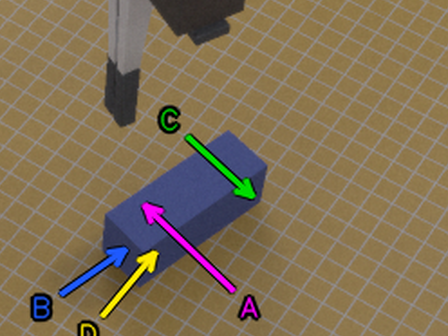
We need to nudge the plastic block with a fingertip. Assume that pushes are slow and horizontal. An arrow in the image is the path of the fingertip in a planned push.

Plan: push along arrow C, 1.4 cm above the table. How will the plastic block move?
It slides, and turns clockwise by about 40° (seen from above).
